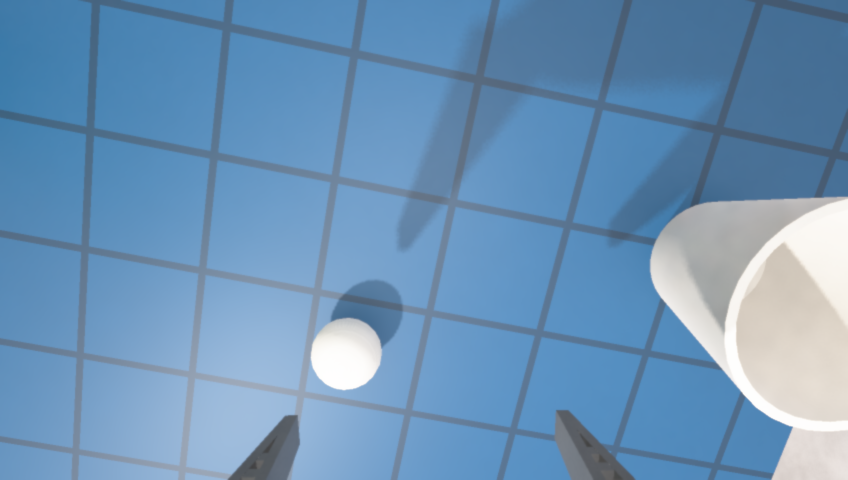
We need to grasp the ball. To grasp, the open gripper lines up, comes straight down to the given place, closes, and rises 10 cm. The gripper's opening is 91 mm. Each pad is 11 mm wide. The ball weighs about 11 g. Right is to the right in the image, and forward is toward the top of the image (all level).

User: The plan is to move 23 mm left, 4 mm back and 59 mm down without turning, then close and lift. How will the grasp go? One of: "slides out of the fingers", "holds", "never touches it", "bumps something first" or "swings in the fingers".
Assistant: holds

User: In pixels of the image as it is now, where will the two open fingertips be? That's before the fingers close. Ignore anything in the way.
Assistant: [283, 361] and [473, 357]

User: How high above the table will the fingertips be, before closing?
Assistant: 16 mm

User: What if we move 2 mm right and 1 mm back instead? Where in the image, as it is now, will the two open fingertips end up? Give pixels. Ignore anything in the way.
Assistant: [304, 431] and [560, 426]

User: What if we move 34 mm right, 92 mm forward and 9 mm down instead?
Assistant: [392, 165] and [666, 160]

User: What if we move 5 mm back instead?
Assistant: [299, 441] and [554, 436]
